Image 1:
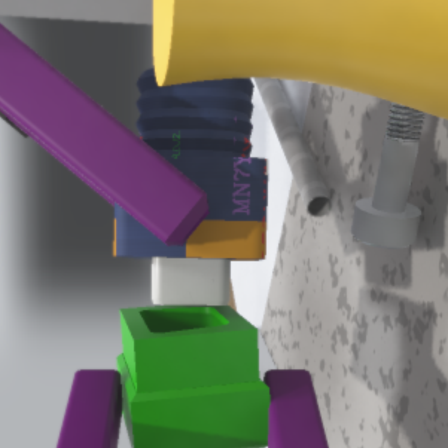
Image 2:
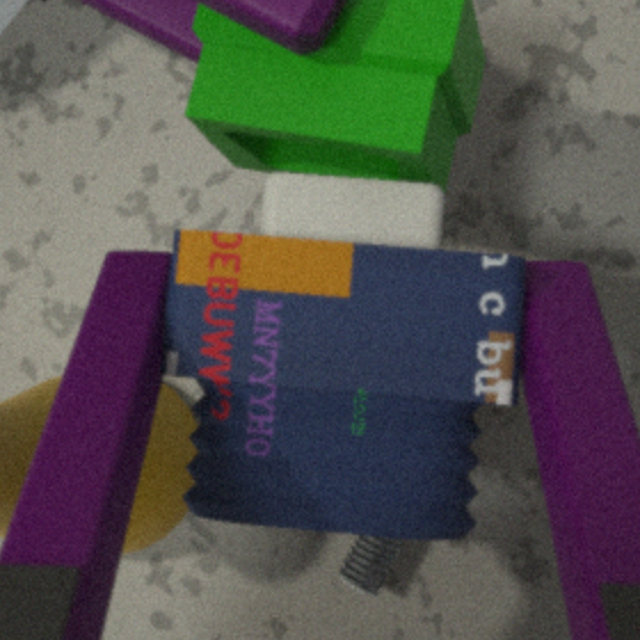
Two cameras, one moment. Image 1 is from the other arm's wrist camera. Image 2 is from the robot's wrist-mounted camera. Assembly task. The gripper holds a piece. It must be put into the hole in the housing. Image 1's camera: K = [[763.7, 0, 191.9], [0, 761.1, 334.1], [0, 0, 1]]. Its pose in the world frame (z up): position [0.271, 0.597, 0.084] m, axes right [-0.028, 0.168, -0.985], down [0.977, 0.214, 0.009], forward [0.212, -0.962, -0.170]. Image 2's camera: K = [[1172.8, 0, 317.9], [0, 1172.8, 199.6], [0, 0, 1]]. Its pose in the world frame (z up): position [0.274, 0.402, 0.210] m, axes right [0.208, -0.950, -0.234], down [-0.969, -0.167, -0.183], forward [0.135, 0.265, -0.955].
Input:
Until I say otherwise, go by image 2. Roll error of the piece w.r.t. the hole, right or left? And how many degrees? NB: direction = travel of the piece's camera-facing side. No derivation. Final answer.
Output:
12° right

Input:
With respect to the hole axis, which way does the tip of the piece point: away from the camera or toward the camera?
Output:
toward

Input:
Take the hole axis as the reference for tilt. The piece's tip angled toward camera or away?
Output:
toward

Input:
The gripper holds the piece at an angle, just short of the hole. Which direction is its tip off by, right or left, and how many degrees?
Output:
Left, 8 degrees

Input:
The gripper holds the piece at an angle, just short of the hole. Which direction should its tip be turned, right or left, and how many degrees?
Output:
Right, 8 degrees

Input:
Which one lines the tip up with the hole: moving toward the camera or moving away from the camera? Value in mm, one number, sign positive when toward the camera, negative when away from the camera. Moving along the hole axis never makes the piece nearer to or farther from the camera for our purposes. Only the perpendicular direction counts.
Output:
1.5

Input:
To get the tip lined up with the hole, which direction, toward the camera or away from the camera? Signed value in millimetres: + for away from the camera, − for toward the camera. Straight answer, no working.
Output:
-1.5
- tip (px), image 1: (192, 302)
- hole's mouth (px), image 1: (183, 318)
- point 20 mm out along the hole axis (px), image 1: (177, 220)
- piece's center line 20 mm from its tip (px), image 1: (194, 207)
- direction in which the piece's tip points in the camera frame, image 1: [-0.02, 1.00, 0.09]
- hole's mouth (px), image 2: (319, 161)
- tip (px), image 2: (355, 187)
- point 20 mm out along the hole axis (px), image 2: (285, 304)
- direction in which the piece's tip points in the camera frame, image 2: [0.08, -0.98, 0.15]
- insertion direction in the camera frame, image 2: [0.23, -0.95, 0.21]
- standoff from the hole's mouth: 2.1 mm
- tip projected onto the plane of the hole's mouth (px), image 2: (358, 173)
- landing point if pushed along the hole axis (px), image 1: (192, 312)
